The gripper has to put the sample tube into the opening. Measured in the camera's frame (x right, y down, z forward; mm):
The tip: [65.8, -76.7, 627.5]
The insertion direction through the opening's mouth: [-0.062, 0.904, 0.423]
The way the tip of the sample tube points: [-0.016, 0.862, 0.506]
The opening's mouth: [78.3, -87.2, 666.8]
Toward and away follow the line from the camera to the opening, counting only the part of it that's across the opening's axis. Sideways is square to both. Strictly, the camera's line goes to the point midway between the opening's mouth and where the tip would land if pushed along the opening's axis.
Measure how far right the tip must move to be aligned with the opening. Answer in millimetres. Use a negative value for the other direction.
7
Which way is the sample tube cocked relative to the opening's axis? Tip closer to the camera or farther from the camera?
Farther
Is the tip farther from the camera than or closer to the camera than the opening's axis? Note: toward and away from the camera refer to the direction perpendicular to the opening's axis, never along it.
Closer
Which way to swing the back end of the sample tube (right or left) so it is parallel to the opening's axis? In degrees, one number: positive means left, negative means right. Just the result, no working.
-1.9
